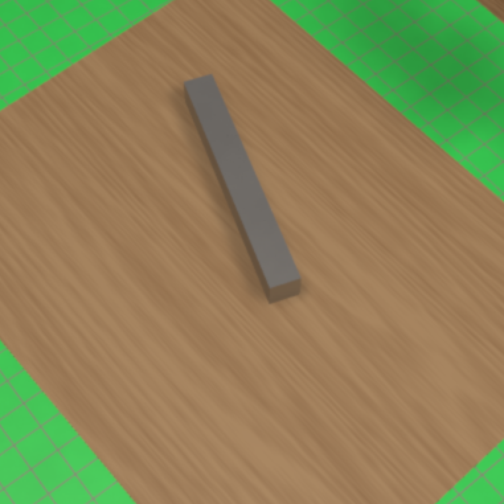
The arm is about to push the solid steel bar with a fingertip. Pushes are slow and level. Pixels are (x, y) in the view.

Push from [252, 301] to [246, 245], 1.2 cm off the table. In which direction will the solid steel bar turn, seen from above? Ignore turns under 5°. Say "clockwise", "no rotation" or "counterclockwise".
no rotation

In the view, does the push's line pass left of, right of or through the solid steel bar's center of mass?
Through it

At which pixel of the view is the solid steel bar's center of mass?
[239, 183]

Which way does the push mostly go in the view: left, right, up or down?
up
